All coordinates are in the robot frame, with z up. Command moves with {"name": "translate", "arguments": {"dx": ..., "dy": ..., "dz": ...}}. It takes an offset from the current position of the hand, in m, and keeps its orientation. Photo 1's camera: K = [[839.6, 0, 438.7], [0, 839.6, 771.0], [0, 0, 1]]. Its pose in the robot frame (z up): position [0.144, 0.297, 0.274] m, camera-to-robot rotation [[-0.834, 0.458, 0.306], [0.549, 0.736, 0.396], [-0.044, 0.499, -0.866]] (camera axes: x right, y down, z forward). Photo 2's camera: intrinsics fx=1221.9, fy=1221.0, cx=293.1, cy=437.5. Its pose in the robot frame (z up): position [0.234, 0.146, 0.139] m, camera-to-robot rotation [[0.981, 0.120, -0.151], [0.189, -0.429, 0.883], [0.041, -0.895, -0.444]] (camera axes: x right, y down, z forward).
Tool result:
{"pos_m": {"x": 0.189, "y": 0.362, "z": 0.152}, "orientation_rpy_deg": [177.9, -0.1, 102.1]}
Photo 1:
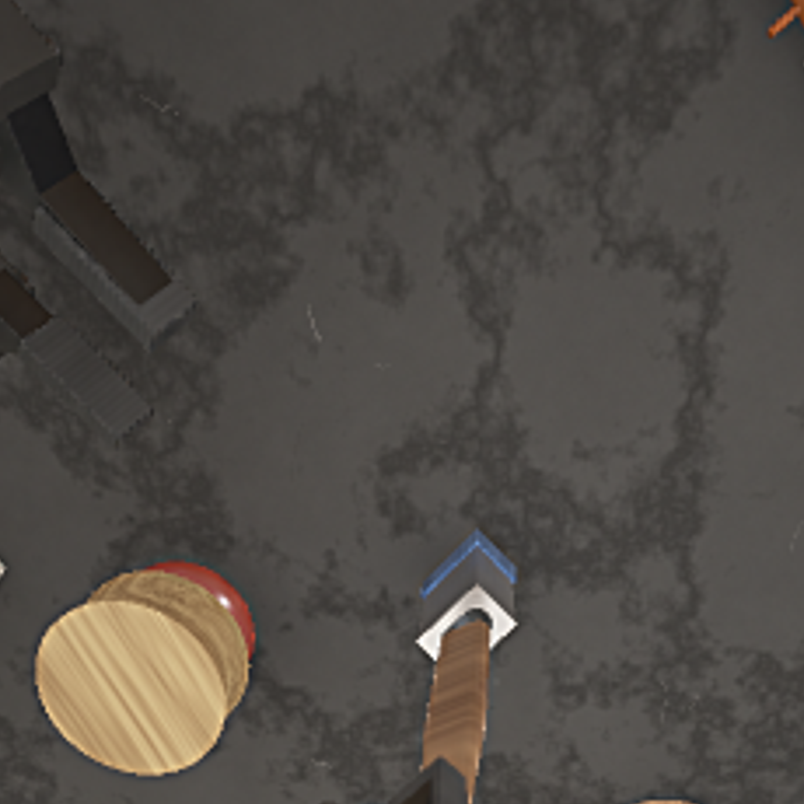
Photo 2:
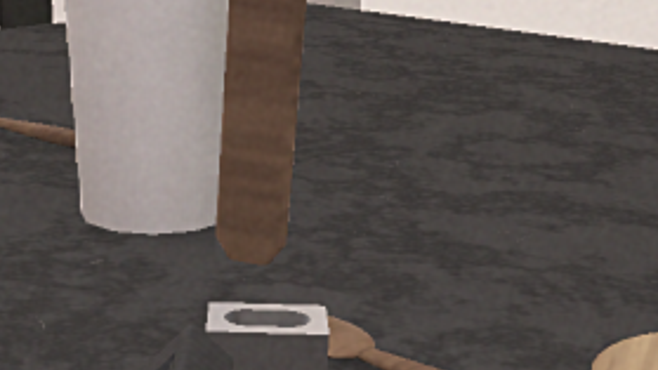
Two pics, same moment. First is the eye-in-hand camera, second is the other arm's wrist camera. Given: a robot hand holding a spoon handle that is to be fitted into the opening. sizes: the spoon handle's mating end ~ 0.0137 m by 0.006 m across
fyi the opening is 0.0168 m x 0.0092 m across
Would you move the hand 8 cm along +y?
{"name": "translate", "arguments": {"dx": 0.000, "dy": 0.080, "dz": 0.000}}

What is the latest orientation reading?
[177.9, -0.1, 102.1]
